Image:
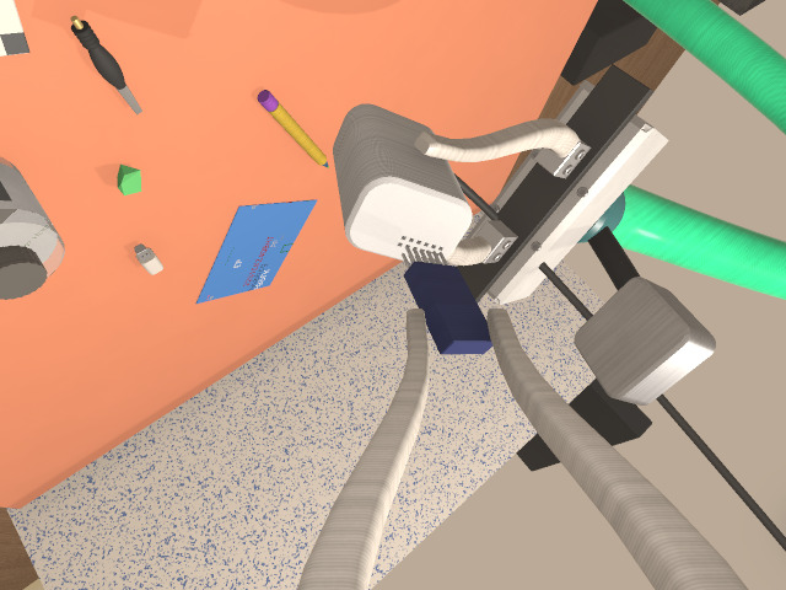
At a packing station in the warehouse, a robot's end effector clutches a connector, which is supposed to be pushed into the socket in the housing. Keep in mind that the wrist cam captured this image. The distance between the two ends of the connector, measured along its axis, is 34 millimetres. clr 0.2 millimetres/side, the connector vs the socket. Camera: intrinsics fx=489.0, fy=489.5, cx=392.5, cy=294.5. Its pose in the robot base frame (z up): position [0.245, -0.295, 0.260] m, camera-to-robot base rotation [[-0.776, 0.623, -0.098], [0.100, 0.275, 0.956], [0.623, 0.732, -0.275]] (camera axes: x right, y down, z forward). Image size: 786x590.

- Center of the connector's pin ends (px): (421, 253)
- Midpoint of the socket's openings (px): (420, 246)
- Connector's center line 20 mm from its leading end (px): (448, 306)
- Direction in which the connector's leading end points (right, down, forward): [-0.34, -0.78, 0.53]
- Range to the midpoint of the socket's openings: 14.7 cm
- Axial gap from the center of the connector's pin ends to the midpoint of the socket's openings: 1.9 mm
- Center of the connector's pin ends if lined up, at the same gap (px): (421, 250)
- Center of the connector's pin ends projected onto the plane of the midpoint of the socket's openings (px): (420, 249)
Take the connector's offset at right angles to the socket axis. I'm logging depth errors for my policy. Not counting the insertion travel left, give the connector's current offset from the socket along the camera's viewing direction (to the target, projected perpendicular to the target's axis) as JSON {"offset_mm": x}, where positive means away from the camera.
{"offset_mm": 0.9}
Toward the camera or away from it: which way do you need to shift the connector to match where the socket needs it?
Toward
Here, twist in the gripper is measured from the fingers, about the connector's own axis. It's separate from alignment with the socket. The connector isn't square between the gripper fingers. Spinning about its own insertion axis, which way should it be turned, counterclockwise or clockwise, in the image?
counterclockwise
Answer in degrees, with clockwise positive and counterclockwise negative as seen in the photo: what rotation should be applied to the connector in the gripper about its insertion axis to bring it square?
-31.1°
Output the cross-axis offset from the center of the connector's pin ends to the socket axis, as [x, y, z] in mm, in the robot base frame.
[-0.3, -0.8, -0.3]
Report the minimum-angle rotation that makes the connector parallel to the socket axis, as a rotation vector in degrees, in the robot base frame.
[13, 7, -2]
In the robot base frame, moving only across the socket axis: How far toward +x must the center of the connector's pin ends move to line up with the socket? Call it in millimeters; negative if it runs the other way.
-0.3
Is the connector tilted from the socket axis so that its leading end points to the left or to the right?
Left
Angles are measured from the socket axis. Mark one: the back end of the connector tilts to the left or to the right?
right
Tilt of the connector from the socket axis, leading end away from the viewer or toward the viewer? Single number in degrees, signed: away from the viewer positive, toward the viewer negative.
-13.3
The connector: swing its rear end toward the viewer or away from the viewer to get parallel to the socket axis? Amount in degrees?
13.3° toward
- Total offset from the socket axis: 0.9 mm
